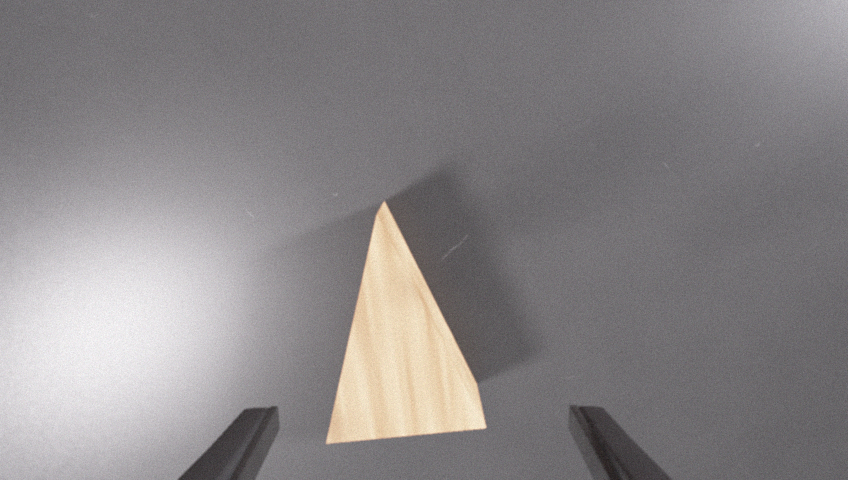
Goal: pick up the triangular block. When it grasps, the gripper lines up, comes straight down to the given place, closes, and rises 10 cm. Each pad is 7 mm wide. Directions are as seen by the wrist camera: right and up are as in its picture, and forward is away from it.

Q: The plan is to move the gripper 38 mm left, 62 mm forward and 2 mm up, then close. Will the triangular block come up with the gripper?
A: No.
